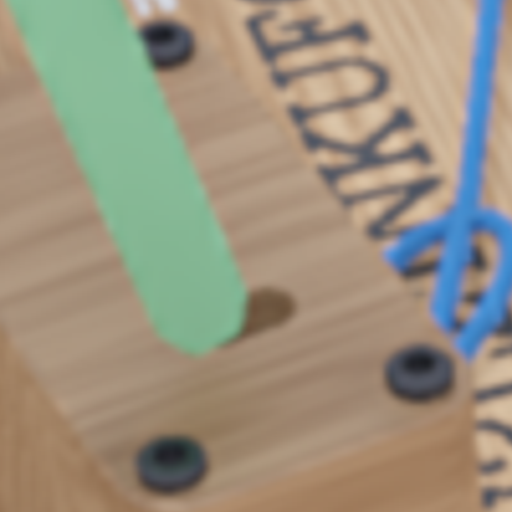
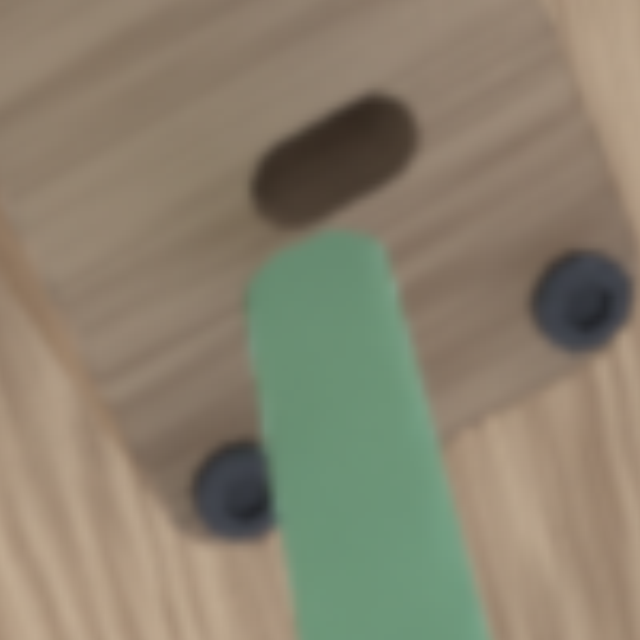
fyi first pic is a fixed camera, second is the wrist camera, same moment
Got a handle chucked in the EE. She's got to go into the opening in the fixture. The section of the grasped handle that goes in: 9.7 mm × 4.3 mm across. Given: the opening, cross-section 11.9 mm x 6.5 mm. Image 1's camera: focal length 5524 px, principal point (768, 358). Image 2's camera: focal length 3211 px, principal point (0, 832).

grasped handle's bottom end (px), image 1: (213, 337)
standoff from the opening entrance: 2.3 mm
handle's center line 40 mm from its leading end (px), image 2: (370, 537)
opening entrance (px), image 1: (238, 318)
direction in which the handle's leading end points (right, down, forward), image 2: [0.00, -0.53, 0.85]
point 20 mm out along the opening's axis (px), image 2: (439, 262)
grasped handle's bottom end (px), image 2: (310, 258)
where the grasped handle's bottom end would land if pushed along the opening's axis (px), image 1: (215, 356)
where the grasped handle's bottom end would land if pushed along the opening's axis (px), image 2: (299, 247)
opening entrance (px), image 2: (334, 162)
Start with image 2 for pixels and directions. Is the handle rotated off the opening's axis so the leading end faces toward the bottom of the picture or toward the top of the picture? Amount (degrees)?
up, 3 deg
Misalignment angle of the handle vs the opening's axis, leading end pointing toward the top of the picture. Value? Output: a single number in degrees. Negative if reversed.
3
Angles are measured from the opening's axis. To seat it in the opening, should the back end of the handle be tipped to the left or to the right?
right
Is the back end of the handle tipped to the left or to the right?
left
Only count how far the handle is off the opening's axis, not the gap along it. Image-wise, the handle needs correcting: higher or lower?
Higher
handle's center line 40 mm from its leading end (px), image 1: (78, 32)
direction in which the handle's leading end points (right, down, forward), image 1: [0.24, 0.70, 0.68]
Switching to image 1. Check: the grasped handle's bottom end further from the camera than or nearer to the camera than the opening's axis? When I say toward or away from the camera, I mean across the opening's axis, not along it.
nearer
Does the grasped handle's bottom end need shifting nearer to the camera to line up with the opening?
no
